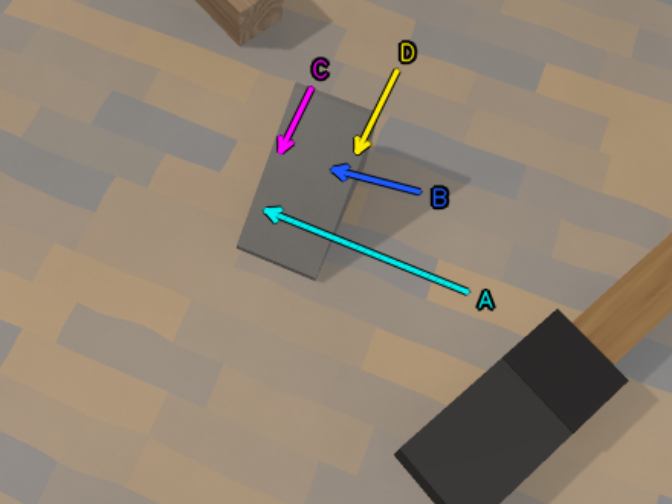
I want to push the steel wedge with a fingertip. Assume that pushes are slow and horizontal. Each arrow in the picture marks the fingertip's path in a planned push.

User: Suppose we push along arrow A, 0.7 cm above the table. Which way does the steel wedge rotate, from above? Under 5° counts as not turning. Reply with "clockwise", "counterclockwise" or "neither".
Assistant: clockwise
